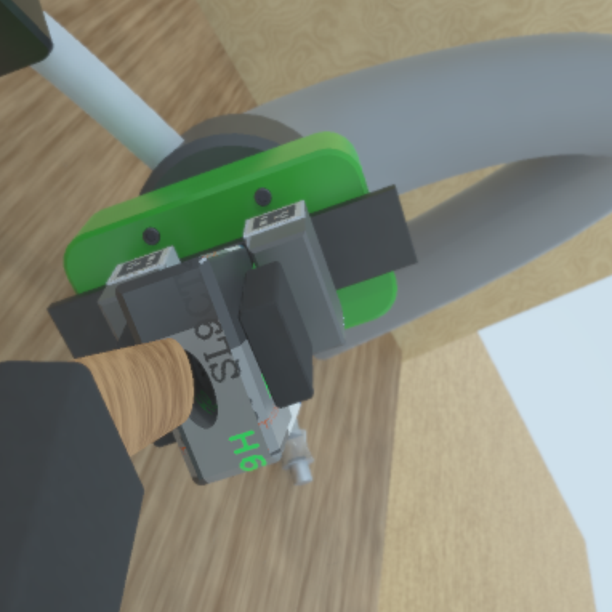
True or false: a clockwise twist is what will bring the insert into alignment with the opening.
False

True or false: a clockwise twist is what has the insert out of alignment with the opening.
True

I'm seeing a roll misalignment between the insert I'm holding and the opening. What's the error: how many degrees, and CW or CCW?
14° CW

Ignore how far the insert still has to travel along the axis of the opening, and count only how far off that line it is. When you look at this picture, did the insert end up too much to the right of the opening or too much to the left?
left

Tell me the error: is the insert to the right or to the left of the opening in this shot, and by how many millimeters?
To the left, 0.9 millimeters

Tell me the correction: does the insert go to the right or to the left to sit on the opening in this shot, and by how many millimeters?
To the right, 0.9 millimeters

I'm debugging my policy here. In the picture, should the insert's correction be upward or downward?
Downward

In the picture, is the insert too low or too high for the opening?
It's too high in the picture.

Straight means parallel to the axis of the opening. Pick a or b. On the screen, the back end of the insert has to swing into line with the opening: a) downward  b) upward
a

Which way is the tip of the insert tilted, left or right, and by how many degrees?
Right, 2 degrees
